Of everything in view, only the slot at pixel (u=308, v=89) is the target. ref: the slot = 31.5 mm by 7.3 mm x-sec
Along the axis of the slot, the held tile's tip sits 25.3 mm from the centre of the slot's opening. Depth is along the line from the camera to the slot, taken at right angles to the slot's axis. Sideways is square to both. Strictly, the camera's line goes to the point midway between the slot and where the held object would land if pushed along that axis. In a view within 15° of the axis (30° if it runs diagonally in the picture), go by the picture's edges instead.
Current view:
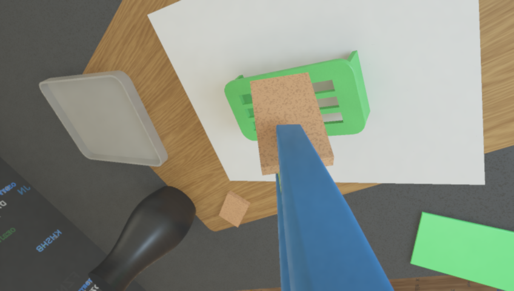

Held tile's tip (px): (279, 80)
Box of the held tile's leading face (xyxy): [249, 72, 308, 89]
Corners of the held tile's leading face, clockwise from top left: (249, 80), (308, 72), (307, 81), (251, 89)
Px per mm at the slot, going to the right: 1.7
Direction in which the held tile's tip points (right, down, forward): [-0.10, -0.78, 0.62]
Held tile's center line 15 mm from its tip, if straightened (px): (267, 94)
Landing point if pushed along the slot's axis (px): (296, 62)
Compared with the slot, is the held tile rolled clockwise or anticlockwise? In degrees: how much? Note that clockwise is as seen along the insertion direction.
18° clockwise
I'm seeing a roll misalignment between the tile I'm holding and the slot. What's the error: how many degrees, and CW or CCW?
18° CW
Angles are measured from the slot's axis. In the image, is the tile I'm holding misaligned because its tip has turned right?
No
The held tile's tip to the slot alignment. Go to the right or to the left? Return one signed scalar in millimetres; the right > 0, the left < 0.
+15.6
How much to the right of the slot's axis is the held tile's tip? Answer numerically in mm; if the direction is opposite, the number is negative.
-15.6
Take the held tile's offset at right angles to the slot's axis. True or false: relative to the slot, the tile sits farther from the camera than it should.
False
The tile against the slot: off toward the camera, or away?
toward the camera
